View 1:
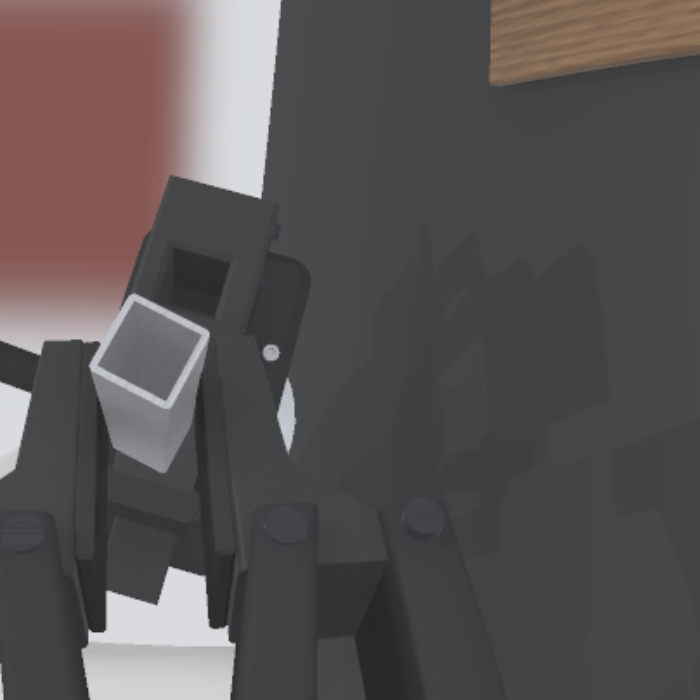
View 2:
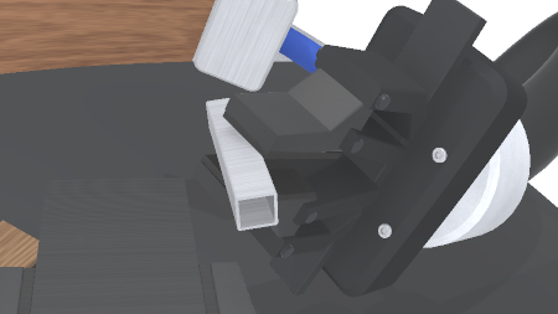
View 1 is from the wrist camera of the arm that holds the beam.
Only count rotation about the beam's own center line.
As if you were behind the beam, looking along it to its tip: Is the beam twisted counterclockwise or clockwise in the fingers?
Clockwise
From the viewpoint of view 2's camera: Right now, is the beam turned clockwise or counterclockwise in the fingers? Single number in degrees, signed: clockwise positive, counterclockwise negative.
-30
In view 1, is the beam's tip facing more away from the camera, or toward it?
Away
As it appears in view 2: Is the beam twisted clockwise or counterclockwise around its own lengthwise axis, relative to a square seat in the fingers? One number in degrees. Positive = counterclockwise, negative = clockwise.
30
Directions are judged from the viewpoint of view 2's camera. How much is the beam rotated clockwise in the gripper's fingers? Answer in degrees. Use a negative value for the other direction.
-30
